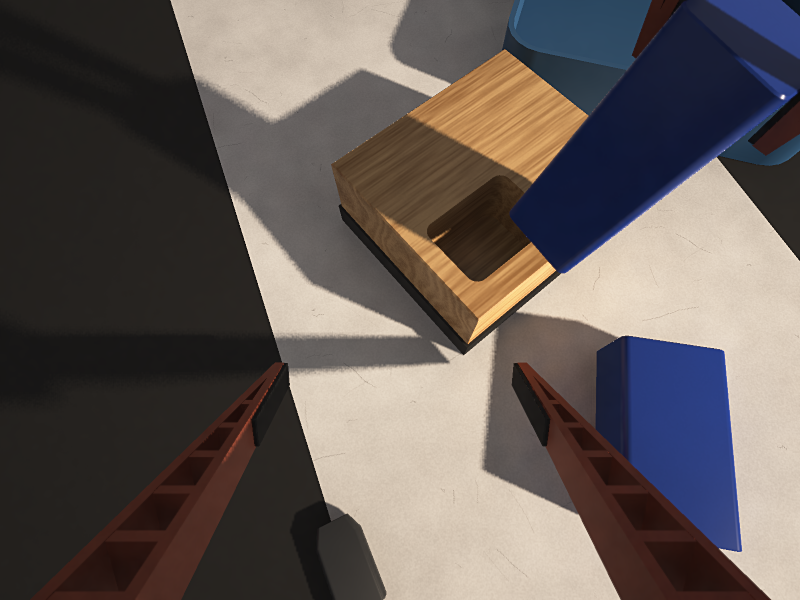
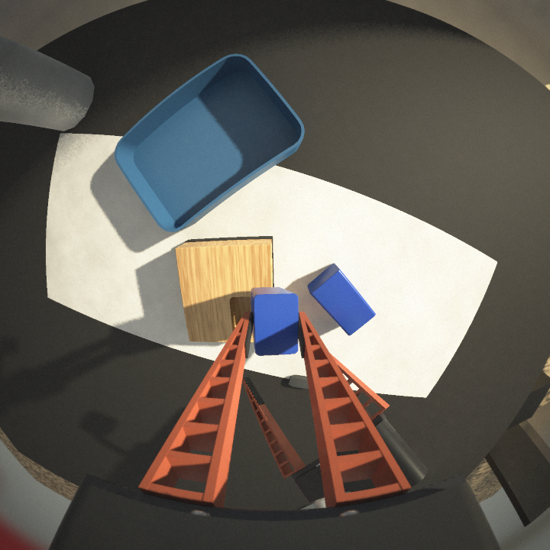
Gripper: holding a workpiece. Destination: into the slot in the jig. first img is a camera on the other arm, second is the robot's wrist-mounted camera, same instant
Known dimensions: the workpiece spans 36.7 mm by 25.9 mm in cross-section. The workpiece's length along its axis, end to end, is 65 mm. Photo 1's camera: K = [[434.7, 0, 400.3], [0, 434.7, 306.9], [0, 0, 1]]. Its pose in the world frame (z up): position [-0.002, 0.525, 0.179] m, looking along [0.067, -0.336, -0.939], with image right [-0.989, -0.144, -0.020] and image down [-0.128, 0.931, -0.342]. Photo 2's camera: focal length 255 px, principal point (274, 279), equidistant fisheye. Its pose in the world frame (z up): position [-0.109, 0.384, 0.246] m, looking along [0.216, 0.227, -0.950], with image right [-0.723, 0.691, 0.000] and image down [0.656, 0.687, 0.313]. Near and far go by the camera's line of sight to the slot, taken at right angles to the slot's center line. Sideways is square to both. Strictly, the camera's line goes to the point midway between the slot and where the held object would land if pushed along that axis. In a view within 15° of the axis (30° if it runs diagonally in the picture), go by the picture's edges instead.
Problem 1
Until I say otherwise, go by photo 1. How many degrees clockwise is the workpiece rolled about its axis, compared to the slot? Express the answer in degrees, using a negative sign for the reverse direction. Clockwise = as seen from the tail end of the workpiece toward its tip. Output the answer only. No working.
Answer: +1.3
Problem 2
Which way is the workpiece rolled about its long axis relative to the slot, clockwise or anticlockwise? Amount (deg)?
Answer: 1.3° clockwise
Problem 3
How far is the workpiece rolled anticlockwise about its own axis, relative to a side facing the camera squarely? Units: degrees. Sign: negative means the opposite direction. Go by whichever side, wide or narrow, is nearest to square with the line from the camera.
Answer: -6.5
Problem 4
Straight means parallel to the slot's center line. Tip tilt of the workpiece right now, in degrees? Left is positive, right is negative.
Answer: +13.0°
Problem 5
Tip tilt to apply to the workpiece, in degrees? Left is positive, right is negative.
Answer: -13.0°
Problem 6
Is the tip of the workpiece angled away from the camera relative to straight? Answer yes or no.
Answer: no
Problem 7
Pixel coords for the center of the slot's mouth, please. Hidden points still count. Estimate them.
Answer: (489, 225)
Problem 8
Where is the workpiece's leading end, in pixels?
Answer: (566, 221)
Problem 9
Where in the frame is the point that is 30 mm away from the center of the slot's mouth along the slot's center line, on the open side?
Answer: (506, 173)
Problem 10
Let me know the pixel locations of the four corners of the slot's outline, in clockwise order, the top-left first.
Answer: (421, 230), (501, 171), (556, 221), (476, 286)
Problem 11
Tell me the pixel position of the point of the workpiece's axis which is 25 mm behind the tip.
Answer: (622, 169)
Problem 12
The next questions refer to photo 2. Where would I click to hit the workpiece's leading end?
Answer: (266, 309)
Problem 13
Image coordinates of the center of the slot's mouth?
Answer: (246, 317)
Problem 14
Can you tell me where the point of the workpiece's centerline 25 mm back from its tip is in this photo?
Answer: (269, 314)
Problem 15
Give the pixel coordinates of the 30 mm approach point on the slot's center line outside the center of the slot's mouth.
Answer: (242, 333)
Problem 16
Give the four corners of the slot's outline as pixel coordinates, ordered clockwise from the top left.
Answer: (229, 297), (261, 296), (263, 335), (232, 335)
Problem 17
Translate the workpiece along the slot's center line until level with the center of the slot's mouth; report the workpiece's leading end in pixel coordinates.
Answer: (267, 303)
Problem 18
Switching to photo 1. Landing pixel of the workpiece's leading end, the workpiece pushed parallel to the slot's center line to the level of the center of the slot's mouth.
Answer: (554, 240)
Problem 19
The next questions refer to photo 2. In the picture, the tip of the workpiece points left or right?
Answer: left
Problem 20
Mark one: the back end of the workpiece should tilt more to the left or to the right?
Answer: left
